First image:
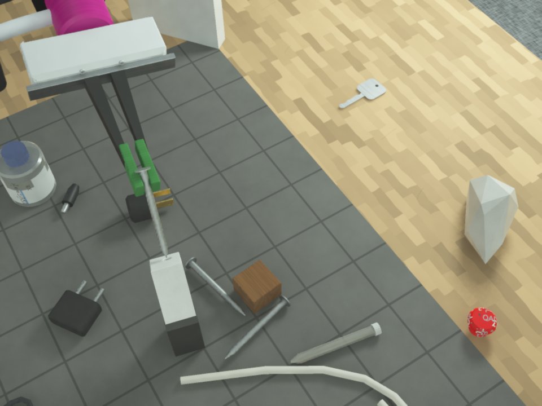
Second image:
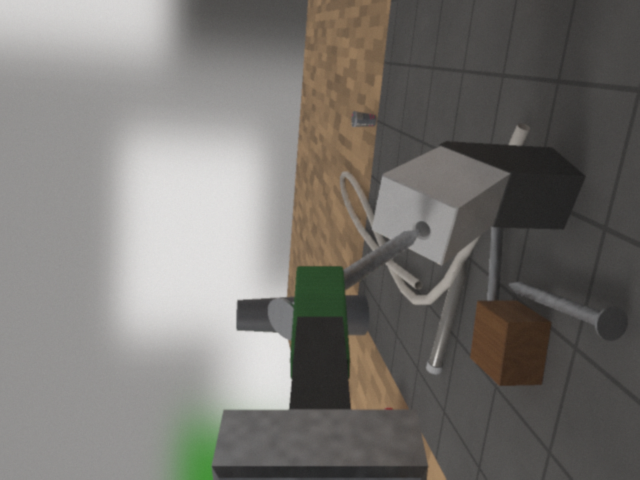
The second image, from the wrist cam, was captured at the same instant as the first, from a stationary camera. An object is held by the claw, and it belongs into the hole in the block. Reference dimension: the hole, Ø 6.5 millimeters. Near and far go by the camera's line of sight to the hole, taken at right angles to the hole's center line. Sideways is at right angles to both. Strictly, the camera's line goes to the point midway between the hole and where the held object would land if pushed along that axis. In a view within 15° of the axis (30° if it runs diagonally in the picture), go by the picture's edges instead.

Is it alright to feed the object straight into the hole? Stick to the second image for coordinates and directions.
Yes. It's lined up and straight, so guide it straight in.
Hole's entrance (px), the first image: (167, 258)
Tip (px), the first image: (166, 257)
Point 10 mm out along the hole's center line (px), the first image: (163, 247)
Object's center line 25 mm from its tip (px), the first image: (158, 228)
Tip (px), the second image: (419, 230)
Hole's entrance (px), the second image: (421, 229)
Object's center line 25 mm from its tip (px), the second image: (382, 254)
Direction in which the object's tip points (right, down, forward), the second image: [0.63, -0.35, 0.69]
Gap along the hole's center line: 1.1 mm
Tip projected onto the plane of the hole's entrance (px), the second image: (421, 229)
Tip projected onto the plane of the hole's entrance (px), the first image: (166, 258)
